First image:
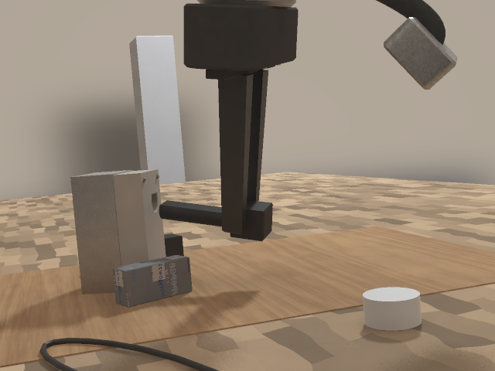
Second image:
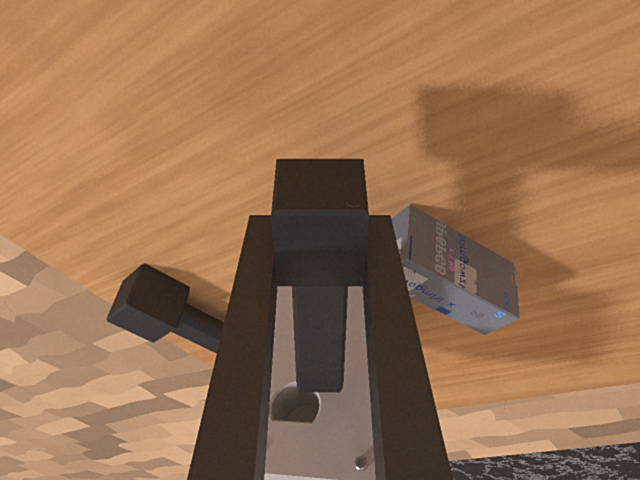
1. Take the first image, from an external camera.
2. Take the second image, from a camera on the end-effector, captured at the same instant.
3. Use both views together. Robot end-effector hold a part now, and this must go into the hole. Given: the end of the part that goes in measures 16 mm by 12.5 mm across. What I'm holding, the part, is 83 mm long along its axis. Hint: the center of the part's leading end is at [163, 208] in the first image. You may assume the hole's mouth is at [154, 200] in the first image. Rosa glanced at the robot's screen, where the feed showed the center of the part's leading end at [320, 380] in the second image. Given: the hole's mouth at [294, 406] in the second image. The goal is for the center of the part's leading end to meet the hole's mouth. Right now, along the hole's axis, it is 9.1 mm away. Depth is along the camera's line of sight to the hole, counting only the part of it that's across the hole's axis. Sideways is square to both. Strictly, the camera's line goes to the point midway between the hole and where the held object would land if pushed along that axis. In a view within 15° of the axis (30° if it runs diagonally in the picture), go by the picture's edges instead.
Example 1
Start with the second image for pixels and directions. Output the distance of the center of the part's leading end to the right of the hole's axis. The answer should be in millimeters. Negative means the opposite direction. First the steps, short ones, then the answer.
Tip at [320, 380], hole at [294, 406]
Gap along the axis ≈ 9.1 mm
Pushed straight in, it lands at [325, 392]
Its miss has a component of 33.4 px to the right
Scale that way ≈ 2.92 px/mm
Offset = 33.4 / 2.92 = 11.4 mm
Answer: +11.4

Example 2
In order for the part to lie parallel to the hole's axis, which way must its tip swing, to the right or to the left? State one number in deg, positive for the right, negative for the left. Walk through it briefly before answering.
Tip at [320, 380]
50 mm back along its center line: [320, 277]
If it were straight, that would be at [282, 297]
The difference has a component of 43.4 px to the right
At about 3.64 px/mm, that's 43.4 / 3.64 = 11.9 mm
Its tail end leans asin(11.9 / 50) = 14° that way, so its tip points to the left
Answer: +14

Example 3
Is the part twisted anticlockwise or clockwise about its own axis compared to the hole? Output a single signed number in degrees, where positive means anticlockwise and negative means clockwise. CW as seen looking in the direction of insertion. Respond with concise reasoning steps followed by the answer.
Across its tip, its midline runs from [296, 380] to [343, 380]
Matched to the hole, that would run from [296, 377] to [343, 384]
So it's rolled about 9° anticlockwise
Answer: +9

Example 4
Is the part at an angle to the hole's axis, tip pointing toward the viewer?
yes

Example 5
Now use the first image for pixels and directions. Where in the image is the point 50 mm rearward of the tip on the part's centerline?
[225, 216]

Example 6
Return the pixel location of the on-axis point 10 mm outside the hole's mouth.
[167, 199]

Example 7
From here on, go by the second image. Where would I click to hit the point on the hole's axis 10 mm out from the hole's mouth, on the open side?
[287, 393]

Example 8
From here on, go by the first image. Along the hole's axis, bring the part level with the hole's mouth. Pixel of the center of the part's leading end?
[152, 209]

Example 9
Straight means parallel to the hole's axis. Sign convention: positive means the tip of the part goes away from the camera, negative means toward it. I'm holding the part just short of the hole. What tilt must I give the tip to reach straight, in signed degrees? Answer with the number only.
-10
